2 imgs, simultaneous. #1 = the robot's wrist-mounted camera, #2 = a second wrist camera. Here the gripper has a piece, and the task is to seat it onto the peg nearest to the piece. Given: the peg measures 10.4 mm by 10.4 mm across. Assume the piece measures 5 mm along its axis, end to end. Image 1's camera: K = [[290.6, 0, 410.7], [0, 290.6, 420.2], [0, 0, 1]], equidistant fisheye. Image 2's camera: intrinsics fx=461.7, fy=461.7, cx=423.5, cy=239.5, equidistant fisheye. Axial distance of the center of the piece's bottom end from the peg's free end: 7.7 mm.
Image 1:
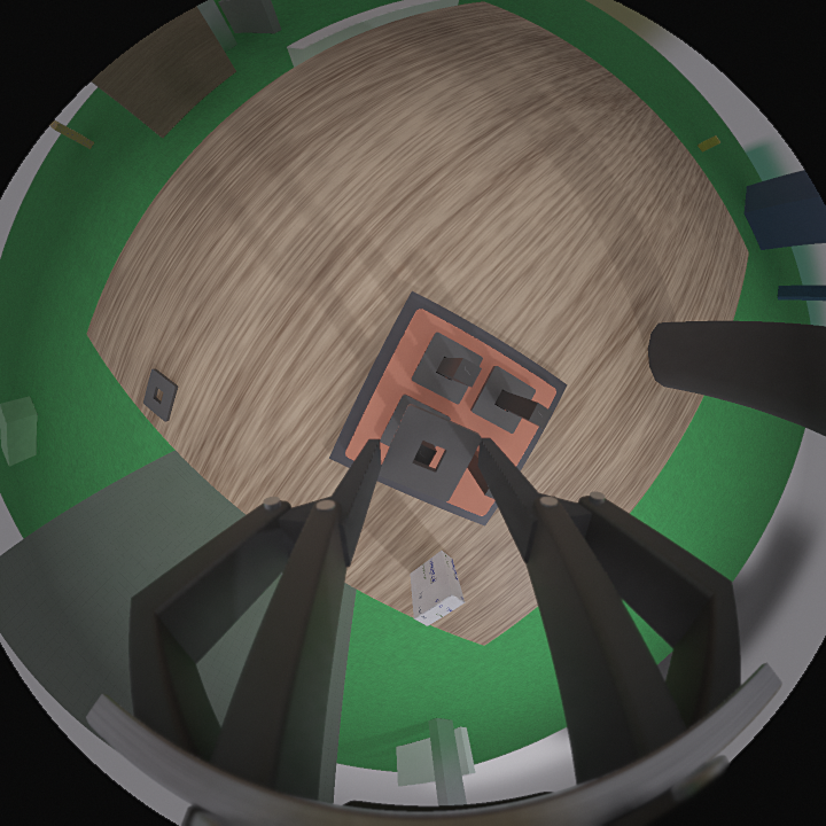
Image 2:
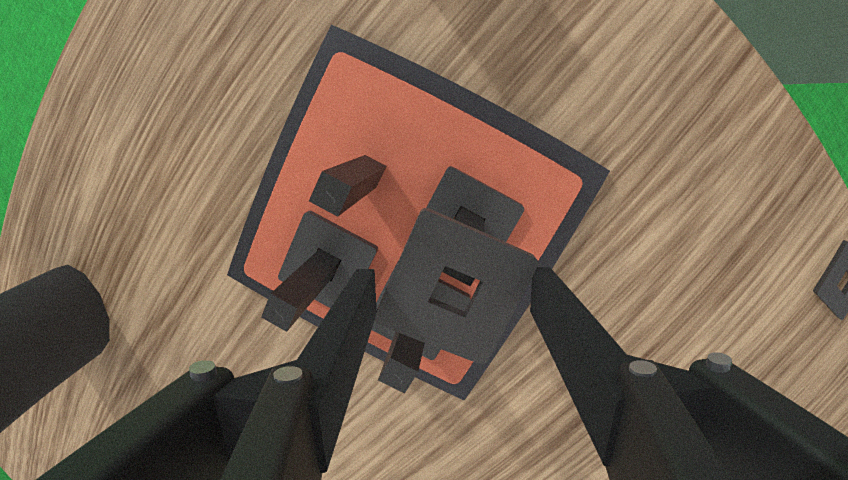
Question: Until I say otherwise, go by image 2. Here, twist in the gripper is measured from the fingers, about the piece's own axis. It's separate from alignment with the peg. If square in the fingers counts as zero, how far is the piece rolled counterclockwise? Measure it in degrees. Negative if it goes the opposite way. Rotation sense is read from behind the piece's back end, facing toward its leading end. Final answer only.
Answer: -24
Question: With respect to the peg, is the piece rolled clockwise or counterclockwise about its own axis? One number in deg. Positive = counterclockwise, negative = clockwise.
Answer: 4
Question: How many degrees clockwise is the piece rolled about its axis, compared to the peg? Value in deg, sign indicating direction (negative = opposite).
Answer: -4
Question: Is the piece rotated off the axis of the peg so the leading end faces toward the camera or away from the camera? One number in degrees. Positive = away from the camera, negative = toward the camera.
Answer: 2
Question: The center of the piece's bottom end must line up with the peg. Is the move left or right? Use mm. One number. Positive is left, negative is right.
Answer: -1.9
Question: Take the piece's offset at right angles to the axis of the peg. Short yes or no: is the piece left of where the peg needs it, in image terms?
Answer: Yes
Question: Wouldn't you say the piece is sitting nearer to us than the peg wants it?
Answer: No
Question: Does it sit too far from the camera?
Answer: Yes.
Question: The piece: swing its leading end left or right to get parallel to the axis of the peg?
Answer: right
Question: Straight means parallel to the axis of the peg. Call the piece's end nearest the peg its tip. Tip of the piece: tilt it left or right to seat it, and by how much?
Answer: Right by 4°
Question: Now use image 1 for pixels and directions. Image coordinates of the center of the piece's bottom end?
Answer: [429, 453]
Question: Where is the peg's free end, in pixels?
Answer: [422, 456]
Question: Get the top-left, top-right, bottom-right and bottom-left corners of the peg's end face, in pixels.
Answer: [418, 442], [437, 451], [427, 469], [408, 460]
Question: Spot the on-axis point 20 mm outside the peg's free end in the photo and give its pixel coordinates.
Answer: [427, 471]
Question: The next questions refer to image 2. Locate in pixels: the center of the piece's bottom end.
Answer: [454, 286]
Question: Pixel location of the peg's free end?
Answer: [463, 264]
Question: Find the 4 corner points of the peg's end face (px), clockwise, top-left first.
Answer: [456, 242], [487, 258], [470, 286], [440, 271]
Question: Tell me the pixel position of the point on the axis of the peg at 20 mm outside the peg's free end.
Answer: [461, 288]
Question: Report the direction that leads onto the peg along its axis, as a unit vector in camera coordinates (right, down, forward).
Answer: [0.11, -0.26, 0.96]
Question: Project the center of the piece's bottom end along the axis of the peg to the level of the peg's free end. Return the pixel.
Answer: [455, 277]
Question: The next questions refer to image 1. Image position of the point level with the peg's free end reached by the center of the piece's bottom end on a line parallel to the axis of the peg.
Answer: [427, 448]
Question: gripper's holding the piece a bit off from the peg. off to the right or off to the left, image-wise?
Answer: to the right
